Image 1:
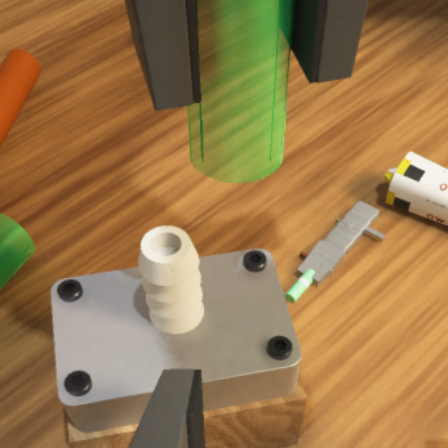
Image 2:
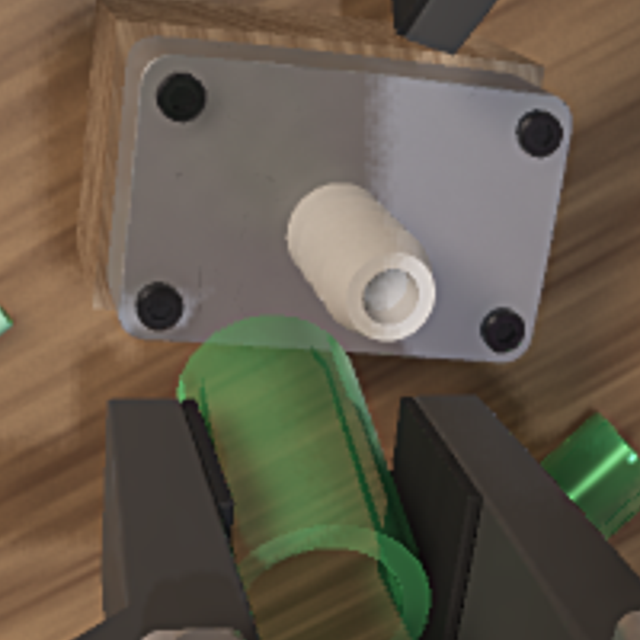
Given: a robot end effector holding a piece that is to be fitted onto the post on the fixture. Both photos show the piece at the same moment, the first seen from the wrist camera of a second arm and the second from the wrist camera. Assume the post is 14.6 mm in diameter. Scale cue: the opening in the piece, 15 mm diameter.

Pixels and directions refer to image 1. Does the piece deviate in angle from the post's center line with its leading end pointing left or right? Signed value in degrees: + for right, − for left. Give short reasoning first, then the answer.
Leading end at [236, 156]
20 mm back along its center line: [237, 60]
If it were straight, that would be at [235, 68]
The difference has a component of 3.0 px right
At about 5.33 px/mm, that's 3.0 / 5.33 = 0.6 mm
Its back end leans asin(0.6 / 20) = 2° that way, so its leading end points left
Final answer: -2
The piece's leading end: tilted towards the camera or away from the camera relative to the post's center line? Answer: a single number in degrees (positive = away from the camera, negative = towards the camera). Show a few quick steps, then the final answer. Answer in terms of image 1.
Leading end at [236, 156]
20 mm back along its center line: [237, 60]
If it were straight, that would be at [235, 68]
The difference has a component of 9.1 px away from the camera
At about 3.3 px/mm, that's 9.1 / 3.3 = 2.8 mm
Its back end leans asin(2.8 / 20) = 8° that way, so its leading end points towards the camera
Final answer: -8
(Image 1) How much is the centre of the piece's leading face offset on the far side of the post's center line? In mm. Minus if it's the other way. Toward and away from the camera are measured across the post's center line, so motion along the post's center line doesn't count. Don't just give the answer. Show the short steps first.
Image 1: leading end at [236, 156], post at [165, 244]
Image 2: leading end at [266, 393], post at [390, 297]
Let g be the gap along the axis, d the offset away from image 1's camera, and s the offset to the right in image 1
s ≈ 17.2 mm
In image 1 it looks 16.2 mm out along the axis: 0.68 g + 0.73 d - 0.07 s = 16.2
In image 2 it looks -17.4 mm across the axis (right is positive): -0.8 d - 0.6 s = -17.4
Solving: g = 16.1 mm, d = 8.8 mm
Final answer: +8.8
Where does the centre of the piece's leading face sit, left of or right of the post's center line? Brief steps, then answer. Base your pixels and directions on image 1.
Leading end at [236, 156], post at [165, 244]
Gap along the axis ≈ 15.8 mm
Pushed straight on, it lands at [236, 210]
Its miss has a component of 73.4 px right
Scale that way ≈ 4.27 px/mm
Offset = 73.4 / 4.27 = 17.2 mm
Final answer: Right
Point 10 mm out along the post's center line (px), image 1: [160, 211]
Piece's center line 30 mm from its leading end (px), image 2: [308, 561]
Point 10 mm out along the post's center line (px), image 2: [415, 326]
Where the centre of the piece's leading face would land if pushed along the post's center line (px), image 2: [240, 341]
